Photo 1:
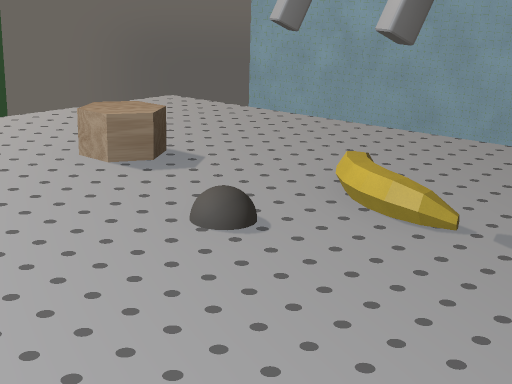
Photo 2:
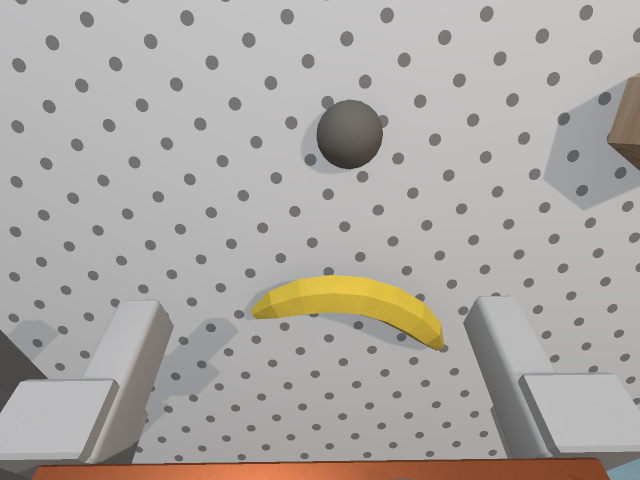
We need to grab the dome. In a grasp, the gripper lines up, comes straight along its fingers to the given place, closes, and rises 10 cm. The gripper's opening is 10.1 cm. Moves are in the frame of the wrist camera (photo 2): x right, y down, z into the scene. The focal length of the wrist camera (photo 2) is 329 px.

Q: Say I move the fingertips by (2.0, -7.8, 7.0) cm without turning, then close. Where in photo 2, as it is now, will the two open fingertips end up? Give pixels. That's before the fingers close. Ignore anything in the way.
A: (263, 143) and (447, 141)

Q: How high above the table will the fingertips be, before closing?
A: 1.6 cm

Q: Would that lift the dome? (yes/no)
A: no
